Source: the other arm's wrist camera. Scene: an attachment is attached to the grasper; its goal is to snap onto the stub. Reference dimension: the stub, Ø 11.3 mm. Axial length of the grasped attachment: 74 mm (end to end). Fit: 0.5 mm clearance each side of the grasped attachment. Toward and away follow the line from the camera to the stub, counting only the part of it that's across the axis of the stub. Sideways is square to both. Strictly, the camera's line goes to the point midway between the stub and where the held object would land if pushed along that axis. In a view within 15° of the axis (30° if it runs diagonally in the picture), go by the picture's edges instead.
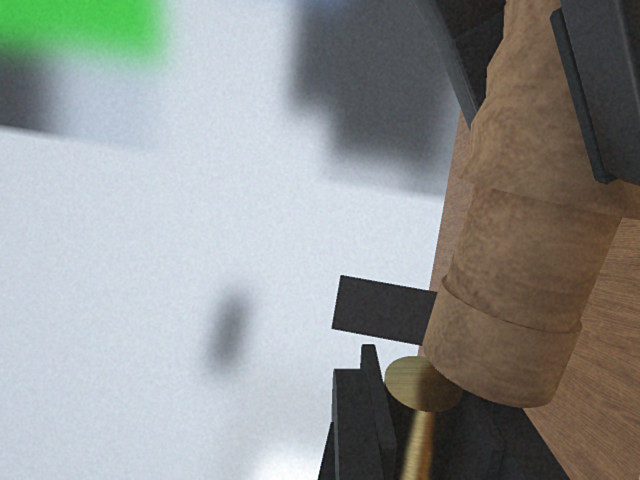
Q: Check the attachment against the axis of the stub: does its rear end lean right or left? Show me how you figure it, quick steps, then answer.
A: Leading end at [484, 365]
30 mm back along its center line: [556, 161]
If it were straight, that would be at [532, 162]
The difference has a component of 28.3 px right
At about 9.35 px/mm, that's 28.3 / 9.35 = 3.0 mm
Its rear end leans asin(3.0 / 30) = 6° that way, so its leading end points left
Answer: right
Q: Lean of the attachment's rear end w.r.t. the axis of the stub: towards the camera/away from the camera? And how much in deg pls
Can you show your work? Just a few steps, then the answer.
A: If it were straight, the attachment would be seen about 52° from end-on
It's seen about 64° from end-on
Its rear end leans 64 - 52 = 12° away from the camera, so its leading end points towards the camera
Answer: 12 degrees away
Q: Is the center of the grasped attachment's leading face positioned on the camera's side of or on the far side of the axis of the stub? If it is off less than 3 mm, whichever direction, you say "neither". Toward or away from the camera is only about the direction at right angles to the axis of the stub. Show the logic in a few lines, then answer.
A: Leading end at [484, 365], stub at [422, 381]
Gap along the axis ≈ 2.8 mm
Pushed straight on, it lands at [480, 380]
Its miss has a component of 18.0 px away from the camera
Scale that way ≈ 4.57 px/mm
Offset = 18.0 / 4.57 = 3.9 mm
Answer: far side
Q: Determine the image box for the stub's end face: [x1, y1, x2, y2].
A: [384, 355, 462, 412]
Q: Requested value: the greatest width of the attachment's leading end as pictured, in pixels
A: 141
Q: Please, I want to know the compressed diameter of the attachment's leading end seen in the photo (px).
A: 55
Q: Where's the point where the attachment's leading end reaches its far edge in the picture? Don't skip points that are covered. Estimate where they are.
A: [484, 340]
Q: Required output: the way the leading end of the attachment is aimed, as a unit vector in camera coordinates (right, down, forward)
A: [-0.19, 0.94, 0.27]
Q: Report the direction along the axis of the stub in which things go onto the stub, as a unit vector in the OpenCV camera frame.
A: [-0.02, 0.91, 0.41]
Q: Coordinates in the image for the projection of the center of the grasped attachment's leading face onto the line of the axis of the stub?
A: [425, 366]
